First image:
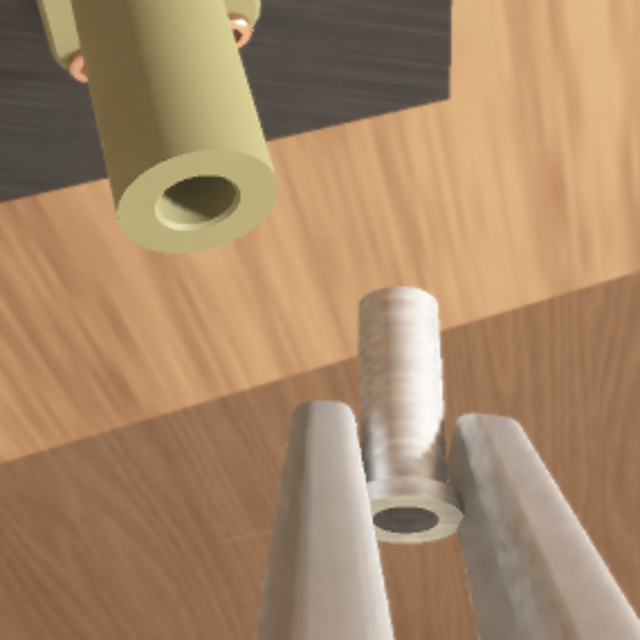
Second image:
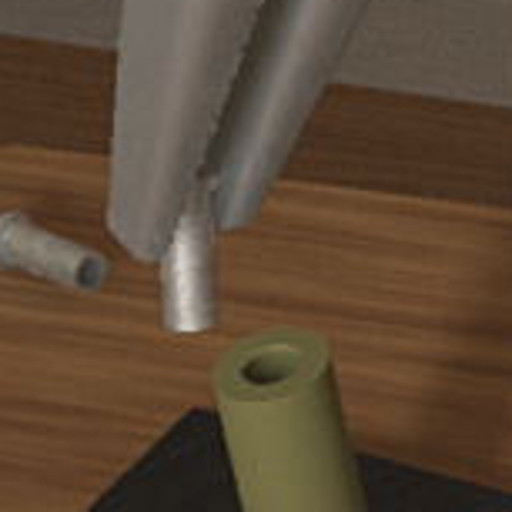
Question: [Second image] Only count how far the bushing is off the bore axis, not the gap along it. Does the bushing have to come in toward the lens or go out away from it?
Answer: out
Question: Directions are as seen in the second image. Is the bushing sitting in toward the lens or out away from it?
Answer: in
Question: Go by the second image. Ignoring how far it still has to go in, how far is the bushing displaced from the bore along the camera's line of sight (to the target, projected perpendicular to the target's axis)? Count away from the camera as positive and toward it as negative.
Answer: -15.4 mm
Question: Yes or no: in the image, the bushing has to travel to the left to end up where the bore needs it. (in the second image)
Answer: No
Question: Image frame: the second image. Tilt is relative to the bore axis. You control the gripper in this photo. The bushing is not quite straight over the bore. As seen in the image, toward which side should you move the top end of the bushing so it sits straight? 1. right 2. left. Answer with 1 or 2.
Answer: 2
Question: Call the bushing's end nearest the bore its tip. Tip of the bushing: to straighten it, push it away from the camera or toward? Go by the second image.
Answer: Away
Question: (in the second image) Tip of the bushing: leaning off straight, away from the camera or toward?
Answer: Toward
